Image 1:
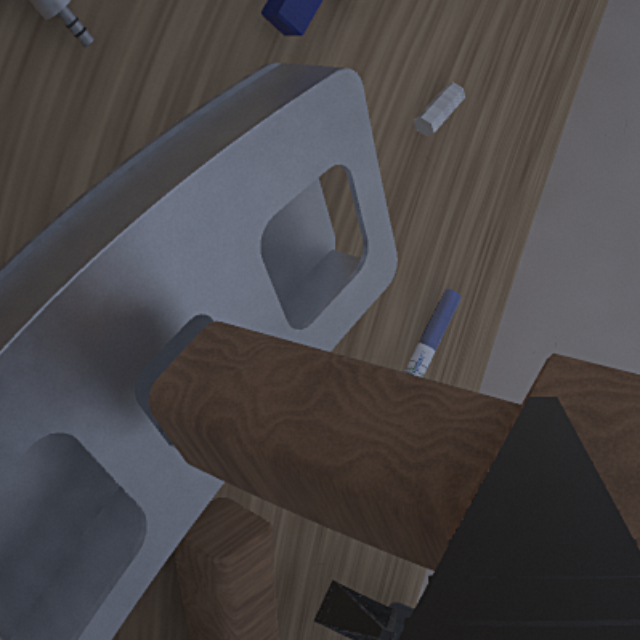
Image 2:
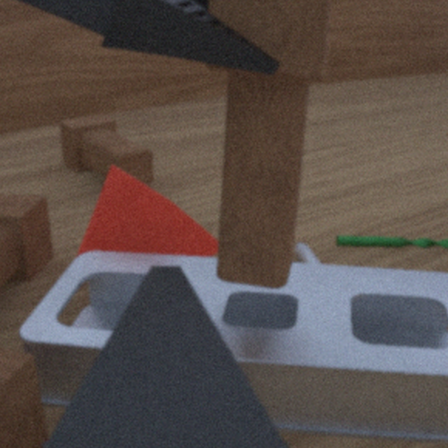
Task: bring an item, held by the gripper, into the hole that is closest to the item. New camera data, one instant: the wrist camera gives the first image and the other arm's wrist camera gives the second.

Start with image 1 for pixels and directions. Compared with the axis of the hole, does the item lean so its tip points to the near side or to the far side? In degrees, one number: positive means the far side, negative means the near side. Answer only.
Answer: 2
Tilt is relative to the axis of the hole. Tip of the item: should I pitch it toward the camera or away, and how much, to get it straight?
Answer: Toward, 2°
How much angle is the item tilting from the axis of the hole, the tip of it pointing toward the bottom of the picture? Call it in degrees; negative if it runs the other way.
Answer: 4
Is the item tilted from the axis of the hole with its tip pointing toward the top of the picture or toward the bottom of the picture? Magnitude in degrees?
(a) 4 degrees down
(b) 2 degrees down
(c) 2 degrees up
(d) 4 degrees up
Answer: a
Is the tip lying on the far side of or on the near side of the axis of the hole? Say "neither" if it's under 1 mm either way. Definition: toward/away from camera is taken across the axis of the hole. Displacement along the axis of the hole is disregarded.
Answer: near side
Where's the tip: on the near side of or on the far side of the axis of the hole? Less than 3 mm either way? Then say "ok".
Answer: near side
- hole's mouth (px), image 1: (190, 382)
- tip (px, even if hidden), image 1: (202, 393)
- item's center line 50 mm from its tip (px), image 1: (359, 451)
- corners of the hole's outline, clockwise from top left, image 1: (205, 304), (244, 378), (178, 457), (126, 387)
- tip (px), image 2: (254, 272)
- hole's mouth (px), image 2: (261, 309)
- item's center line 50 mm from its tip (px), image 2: (264, 158)
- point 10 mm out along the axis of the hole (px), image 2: (261, 288)
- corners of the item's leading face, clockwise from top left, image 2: (228, 256), (289, 265), (283, 290), (216, 280)
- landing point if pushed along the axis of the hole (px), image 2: (253, 301)
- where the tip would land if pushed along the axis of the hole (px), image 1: (170, 376)
